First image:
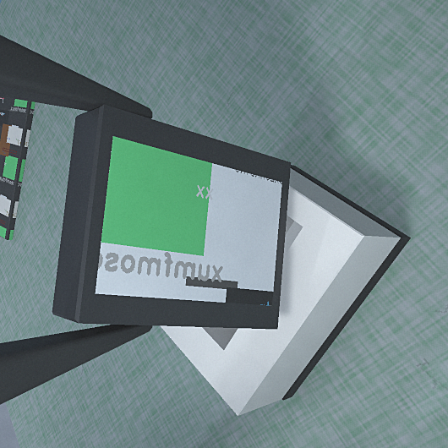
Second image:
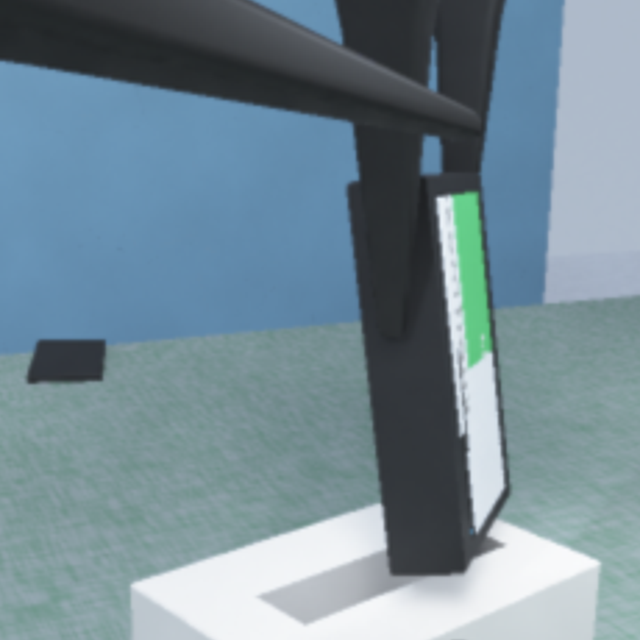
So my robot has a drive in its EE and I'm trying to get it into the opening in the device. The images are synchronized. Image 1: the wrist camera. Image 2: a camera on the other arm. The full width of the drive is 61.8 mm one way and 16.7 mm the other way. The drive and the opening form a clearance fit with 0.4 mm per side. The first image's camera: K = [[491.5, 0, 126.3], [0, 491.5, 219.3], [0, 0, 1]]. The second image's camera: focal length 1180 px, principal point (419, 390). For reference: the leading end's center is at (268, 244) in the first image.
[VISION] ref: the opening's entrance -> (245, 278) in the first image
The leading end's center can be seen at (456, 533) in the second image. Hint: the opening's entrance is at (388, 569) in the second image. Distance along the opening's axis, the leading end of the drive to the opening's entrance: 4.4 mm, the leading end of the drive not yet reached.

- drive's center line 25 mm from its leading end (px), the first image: (220, 236)
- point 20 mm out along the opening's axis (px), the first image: (215, 280)
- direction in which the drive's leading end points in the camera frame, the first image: [0.83, 0.14, 0.54]
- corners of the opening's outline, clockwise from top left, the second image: (254, 596), (457, 522), (508, 545), (305, 626)
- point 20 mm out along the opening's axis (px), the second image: (391, 487)
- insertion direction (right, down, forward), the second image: [-0.04, 0.96, 0.29]
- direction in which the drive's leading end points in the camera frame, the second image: [0.10, 0.98, 0.16]
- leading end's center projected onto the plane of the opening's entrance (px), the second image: (455, 550)
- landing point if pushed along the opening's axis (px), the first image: (274, 244)
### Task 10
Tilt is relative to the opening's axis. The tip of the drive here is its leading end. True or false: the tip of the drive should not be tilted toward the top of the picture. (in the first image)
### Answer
False
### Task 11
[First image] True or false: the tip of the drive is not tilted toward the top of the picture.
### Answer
True
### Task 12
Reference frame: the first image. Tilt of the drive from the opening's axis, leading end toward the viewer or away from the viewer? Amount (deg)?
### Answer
9.0 degrees toward
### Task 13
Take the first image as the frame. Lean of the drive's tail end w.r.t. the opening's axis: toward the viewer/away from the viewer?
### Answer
away
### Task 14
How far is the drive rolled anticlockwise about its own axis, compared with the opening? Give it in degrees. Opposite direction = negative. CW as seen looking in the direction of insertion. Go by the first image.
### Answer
33.2
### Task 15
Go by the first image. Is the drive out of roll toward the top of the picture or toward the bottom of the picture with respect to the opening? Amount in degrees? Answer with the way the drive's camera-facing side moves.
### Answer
33.2 degrees up
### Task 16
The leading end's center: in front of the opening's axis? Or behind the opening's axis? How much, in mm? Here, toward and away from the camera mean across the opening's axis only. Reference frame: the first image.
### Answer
13.9 mm in front
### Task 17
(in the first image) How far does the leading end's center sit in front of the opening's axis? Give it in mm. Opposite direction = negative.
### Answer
13.9
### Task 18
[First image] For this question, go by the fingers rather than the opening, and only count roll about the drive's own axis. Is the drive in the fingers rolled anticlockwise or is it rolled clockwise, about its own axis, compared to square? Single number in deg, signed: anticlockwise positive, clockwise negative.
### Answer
1.0
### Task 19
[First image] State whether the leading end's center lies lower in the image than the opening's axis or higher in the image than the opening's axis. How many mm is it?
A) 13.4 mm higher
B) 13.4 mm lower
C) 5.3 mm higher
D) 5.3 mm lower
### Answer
A
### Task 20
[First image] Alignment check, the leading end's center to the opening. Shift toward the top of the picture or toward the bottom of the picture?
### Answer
down
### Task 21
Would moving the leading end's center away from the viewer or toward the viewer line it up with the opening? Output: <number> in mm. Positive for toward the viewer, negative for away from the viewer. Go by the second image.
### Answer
11.5
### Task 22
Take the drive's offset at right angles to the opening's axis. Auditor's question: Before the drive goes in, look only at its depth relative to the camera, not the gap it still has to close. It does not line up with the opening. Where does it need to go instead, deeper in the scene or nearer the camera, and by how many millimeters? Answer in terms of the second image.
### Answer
Nearer the camera, 11.5 mm
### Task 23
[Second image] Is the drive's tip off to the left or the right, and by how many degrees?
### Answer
The right, 8.1°
